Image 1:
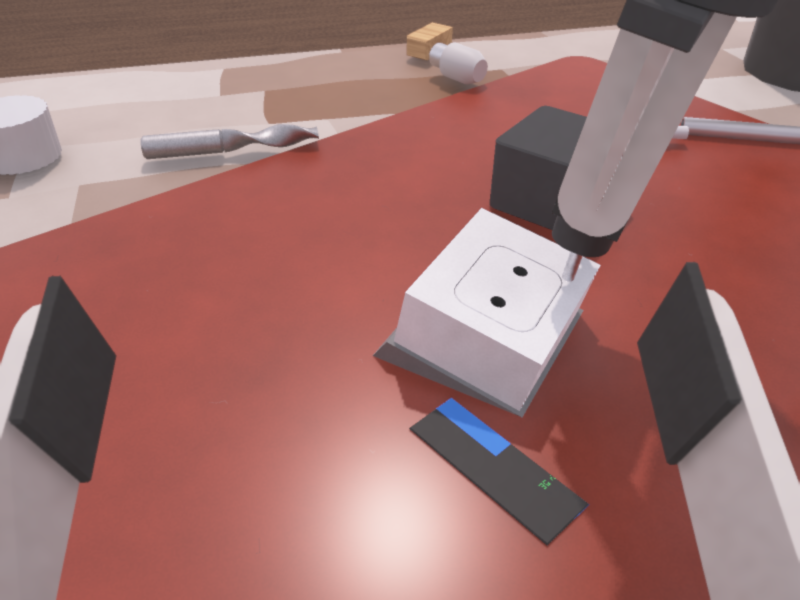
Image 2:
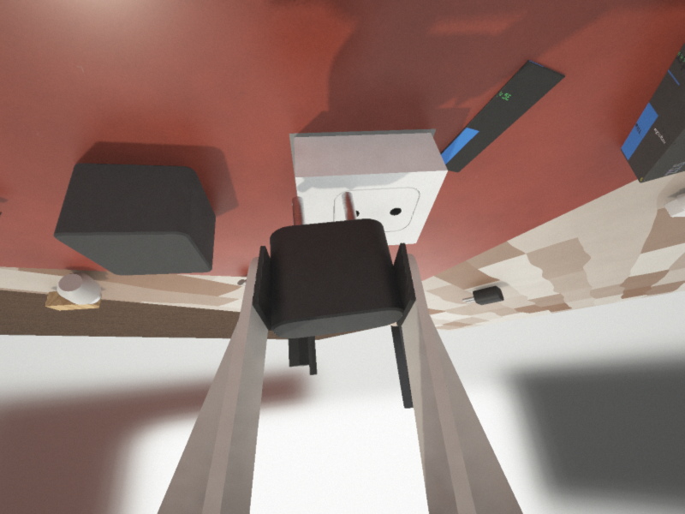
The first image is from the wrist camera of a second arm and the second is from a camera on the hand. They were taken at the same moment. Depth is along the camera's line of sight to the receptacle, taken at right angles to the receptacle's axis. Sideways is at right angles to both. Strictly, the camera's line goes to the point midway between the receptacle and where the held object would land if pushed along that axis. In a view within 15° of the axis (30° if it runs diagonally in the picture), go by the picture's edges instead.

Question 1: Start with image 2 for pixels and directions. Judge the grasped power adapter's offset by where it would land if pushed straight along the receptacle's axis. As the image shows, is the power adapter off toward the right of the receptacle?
No

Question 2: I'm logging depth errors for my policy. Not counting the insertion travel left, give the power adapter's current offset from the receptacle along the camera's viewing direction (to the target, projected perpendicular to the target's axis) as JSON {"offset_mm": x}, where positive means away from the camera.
{"offset_mm": -18.8}

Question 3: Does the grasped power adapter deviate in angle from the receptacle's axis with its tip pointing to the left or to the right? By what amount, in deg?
left, 1 degree

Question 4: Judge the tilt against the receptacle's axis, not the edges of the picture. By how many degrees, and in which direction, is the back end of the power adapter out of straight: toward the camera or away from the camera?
4°, away from the camera

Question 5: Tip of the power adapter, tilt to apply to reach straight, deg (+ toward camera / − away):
-4°

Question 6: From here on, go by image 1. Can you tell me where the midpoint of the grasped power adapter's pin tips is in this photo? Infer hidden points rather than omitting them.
[576, 263]

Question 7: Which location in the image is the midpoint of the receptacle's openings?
[509, 286]

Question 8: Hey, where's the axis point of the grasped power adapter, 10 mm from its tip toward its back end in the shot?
[584, 241]

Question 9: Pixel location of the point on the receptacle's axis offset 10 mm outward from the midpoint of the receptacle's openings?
[517, 264]

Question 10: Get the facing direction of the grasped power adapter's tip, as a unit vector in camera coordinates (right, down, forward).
[-0.10, 0.71, 0.70]

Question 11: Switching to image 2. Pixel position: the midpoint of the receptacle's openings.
[374, 212]

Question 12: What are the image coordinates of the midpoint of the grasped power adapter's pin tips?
[322, 196]

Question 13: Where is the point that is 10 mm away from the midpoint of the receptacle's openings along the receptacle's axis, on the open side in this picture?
[378, 230]

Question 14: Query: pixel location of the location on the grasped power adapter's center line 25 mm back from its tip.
[329, 252]

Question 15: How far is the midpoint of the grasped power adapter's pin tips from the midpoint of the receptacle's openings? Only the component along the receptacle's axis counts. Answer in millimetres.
3.3 mm

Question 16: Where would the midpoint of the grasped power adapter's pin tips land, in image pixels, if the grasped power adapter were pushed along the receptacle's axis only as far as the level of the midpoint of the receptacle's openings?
[321, 190]

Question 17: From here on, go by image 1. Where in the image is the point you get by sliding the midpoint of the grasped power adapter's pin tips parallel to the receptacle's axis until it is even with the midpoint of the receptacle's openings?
[573, 269]
